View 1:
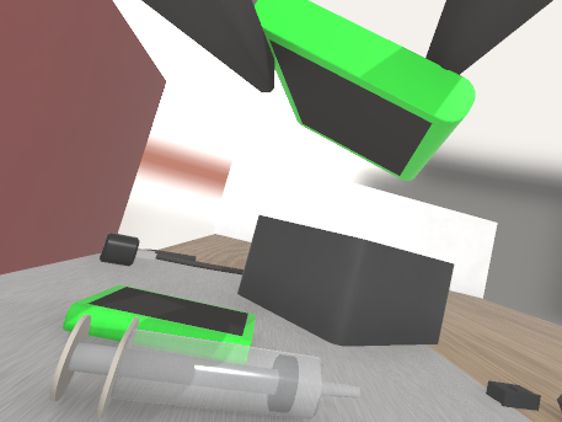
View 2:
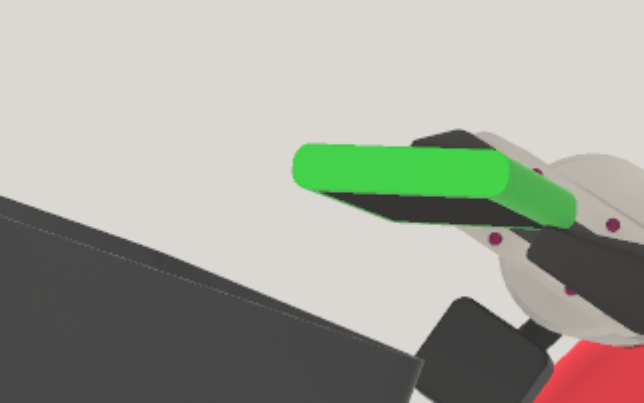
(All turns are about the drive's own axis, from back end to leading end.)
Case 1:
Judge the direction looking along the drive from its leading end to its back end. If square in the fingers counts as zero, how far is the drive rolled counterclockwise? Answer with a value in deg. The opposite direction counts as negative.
29
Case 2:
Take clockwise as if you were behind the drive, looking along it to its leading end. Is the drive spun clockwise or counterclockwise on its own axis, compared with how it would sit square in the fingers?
Clockwise
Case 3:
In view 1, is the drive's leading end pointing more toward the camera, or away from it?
Away
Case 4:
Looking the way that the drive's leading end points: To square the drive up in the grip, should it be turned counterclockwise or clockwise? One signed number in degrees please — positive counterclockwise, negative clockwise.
29
